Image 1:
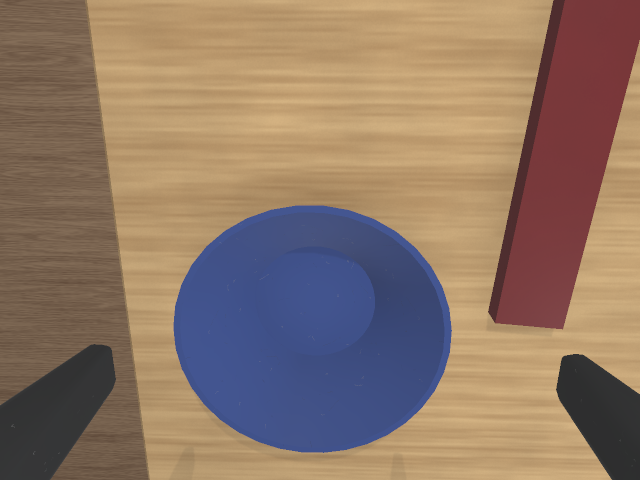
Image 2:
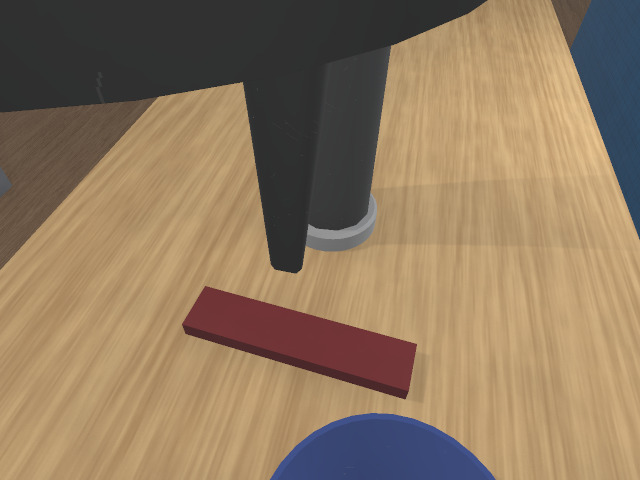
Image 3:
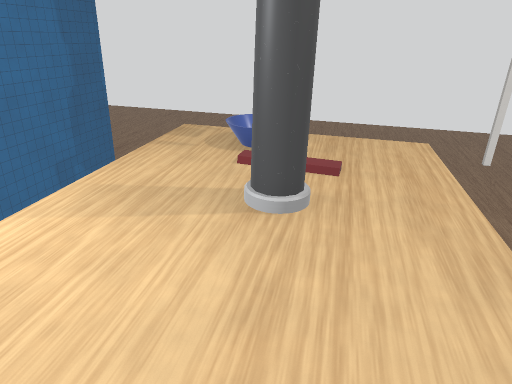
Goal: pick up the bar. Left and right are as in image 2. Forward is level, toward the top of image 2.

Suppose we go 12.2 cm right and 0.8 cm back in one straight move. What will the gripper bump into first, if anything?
Nothing
